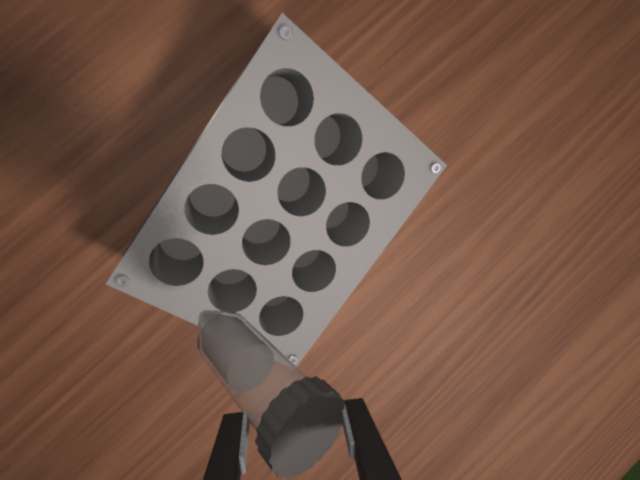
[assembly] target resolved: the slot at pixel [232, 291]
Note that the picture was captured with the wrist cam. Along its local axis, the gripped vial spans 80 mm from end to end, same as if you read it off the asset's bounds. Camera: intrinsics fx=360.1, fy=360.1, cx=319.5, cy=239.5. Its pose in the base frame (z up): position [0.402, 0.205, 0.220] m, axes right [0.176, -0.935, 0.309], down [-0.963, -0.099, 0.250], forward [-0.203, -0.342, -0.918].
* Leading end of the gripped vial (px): (204, 315)
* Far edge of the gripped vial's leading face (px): (204, 320)
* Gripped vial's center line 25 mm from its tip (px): (228, 342)
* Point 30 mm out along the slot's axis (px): (235, 321)
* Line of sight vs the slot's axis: 26 deg
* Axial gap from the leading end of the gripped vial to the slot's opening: 22.9 mm
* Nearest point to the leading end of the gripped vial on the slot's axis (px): (234, 313)
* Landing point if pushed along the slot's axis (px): (205, 293)
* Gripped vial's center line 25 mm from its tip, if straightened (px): (202, 347)

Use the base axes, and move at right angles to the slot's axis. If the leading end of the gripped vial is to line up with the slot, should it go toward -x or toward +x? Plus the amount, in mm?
1.9 mm +x

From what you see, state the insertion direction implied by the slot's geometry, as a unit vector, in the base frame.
[0.07, -0.03, -1.00]

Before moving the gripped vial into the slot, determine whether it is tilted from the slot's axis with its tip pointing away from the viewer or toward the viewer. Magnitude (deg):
0 deg

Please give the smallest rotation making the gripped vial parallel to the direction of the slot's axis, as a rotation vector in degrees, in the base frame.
[-23, -3, -2]

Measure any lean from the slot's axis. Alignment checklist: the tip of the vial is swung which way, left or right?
left

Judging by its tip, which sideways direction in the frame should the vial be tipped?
Right
